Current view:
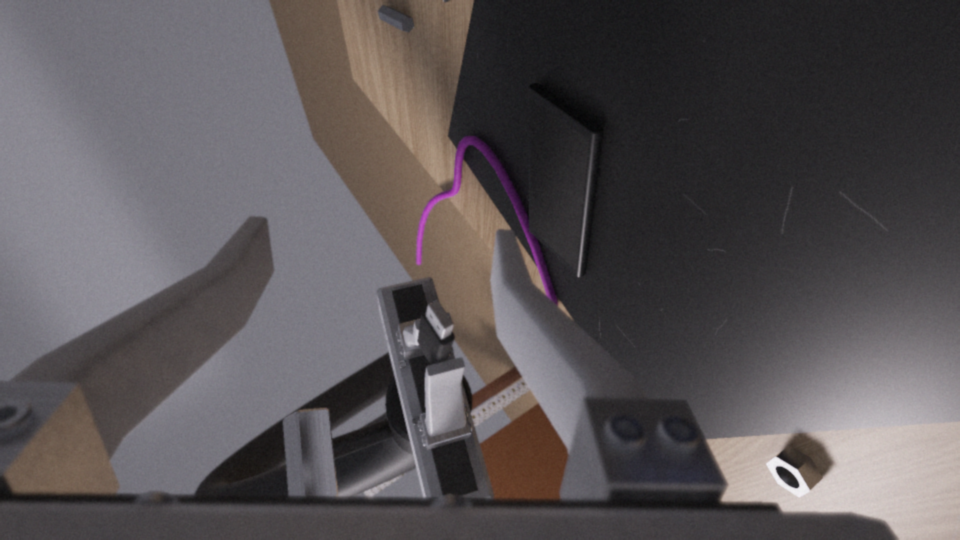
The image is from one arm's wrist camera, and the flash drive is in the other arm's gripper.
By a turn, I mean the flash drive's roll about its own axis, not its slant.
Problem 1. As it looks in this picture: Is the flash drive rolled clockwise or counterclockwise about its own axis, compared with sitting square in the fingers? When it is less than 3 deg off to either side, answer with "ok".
Counterclockwise
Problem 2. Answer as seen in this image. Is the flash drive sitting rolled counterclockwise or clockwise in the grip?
Counterclockwise
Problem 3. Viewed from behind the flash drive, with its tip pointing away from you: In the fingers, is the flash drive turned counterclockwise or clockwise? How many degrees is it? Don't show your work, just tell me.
Clockwise, 17 deg
